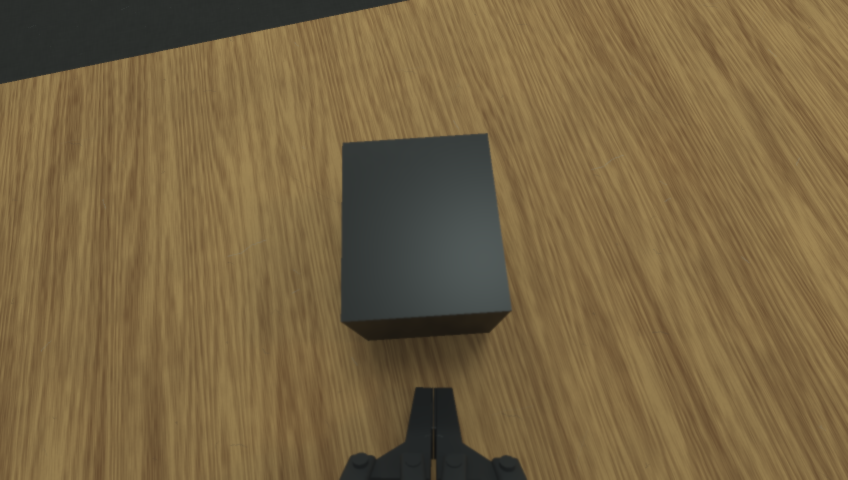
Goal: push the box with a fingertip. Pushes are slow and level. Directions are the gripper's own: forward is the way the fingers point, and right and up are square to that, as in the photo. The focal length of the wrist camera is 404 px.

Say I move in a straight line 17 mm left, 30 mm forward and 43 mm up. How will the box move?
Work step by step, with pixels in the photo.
The push goes from [433, 401] to [395, 269].
In the photo, it goes mostly up.
The center of mass is at [422, 246]. Projected to the push's height, it's at [423, 259].
The push's line passes left of the center of mass.
Pushing up, left of the center of mass, turns it clockwise.
Answer: It slides, and turns clockwise by about 15° (seen from above).
